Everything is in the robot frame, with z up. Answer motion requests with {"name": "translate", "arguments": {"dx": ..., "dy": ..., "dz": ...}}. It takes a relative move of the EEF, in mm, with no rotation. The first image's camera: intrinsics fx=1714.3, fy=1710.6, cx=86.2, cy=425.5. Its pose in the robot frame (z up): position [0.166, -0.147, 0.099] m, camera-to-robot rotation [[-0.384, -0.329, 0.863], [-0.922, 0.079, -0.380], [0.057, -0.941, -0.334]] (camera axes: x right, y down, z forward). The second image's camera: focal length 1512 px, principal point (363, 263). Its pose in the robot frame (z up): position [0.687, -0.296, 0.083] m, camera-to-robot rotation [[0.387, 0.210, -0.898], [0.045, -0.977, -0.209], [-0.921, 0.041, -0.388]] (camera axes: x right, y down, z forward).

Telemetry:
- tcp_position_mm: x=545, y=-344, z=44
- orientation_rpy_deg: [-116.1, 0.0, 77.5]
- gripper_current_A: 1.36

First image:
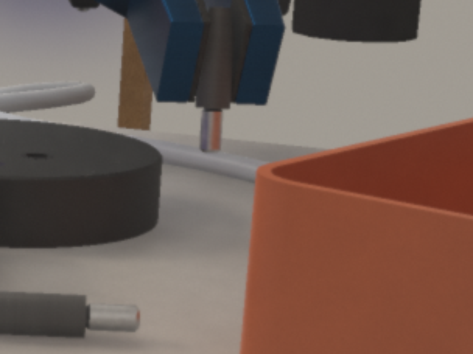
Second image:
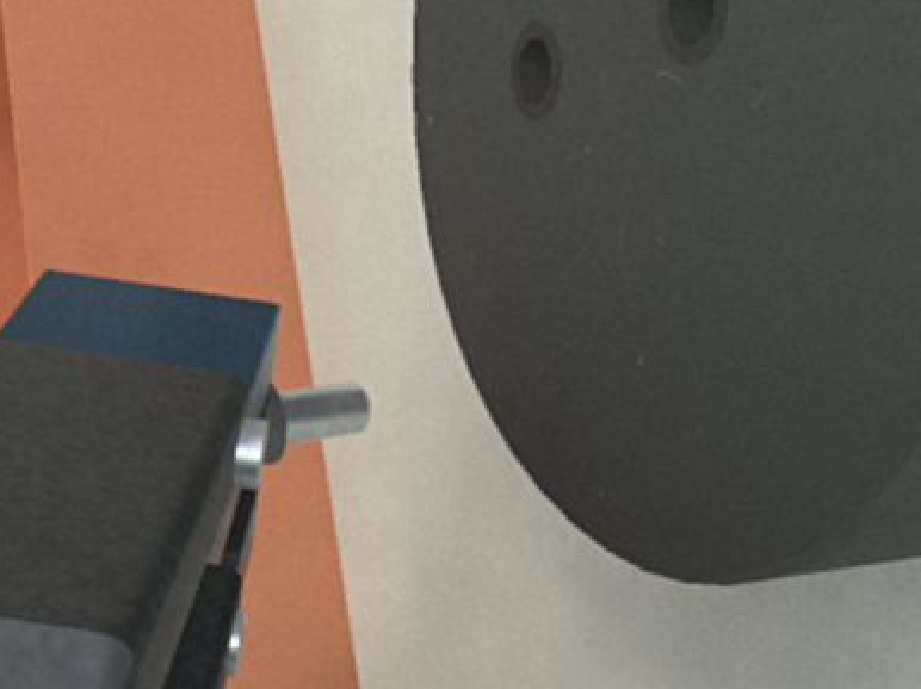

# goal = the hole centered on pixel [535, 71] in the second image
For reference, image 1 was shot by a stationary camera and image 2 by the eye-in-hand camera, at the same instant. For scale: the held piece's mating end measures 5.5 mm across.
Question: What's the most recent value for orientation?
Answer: [-116.1, 0.0, 77.5]
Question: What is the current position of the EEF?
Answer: x=545, y=-344, z=44
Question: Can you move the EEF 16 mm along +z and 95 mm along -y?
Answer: {"name": "translate", "arguments": {"dx": 0, "dy": -95, "dz": 16}}
